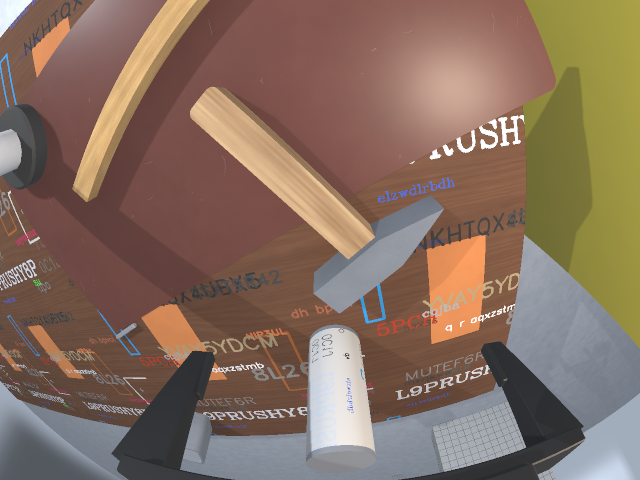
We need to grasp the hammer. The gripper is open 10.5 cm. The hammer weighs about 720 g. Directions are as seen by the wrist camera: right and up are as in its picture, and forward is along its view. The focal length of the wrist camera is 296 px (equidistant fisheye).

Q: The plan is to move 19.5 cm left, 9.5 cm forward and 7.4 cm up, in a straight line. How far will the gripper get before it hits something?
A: All the way

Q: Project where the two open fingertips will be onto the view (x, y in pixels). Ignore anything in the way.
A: [61, 207] and [147, 199]

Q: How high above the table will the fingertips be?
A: 2.7 cm
